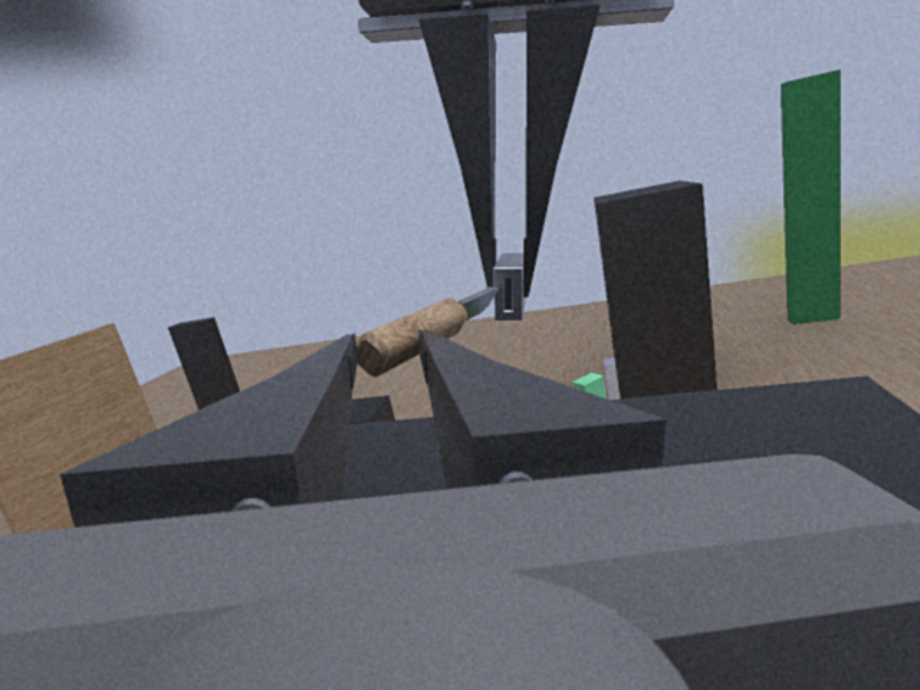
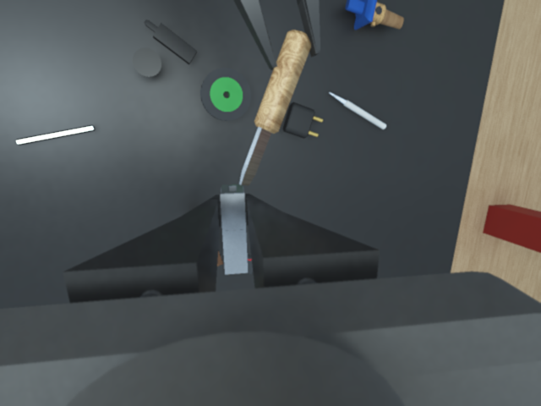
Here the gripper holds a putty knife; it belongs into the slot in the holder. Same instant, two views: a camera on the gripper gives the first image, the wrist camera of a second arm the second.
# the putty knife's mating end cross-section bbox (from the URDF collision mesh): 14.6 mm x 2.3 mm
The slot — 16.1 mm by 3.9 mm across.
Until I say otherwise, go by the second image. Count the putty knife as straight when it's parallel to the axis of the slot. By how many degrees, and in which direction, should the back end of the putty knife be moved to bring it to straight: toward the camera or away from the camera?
2°, toward the camera

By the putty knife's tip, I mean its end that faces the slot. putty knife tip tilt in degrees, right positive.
-23

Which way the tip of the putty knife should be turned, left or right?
It should be turned to the right.

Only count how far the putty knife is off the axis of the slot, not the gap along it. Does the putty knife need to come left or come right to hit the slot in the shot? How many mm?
Left, 7 mm

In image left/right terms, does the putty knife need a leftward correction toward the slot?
Yes

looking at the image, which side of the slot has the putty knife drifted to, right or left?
right
